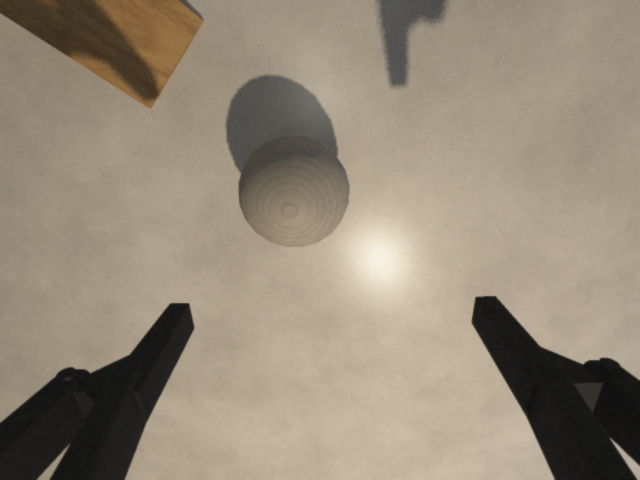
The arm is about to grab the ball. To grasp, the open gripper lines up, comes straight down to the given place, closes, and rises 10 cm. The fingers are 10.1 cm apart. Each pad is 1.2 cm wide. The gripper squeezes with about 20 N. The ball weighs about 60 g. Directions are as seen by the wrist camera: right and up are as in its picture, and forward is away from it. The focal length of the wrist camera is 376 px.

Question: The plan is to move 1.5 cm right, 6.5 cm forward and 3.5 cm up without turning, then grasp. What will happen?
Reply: A finger hits the ball on the way in.

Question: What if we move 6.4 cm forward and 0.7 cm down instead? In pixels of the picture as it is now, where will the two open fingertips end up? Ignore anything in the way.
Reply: (232, 305) and (423, 300)

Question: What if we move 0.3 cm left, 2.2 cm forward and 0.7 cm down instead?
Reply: (203, 322) and (444, 316)

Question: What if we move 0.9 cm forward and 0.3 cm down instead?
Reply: (199, 320) and (463, 314)

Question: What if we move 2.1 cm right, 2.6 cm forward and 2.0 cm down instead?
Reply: (261, 350) and (498, 346)

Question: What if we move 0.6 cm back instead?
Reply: (186, 319) and (480, 313)

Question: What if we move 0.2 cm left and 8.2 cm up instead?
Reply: (185, 91) and (466, 81)

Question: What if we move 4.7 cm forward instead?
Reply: (225, 296) and (433, 291)

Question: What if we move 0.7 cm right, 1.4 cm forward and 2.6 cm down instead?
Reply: (222, 375) and (478, 371)
